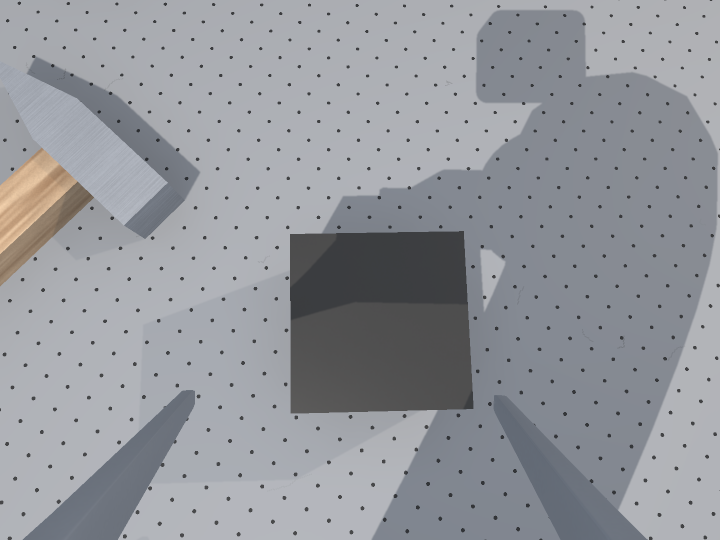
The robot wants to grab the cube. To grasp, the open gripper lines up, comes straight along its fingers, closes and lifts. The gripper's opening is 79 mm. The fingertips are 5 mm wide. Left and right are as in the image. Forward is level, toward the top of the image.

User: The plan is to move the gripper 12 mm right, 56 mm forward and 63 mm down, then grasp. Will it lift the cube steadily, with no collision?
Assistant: Yes.

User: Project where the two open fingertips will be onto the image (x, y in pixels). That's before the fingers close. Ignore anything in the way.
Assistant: (275, 241) and (475, 245)

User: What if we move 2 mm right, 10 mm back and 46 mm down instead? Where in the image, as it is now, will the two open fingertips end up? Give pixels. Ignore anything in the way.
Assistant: (236, 420) and (466, 423)

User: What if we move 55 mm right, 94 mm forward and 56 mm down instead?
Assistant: (386, 144) and (585, 149)

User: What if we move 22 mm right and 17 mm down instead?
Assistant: (286, 393) and (552, 398)

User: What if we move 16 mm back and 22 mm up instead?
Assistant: (164, 479) and (522, 484)
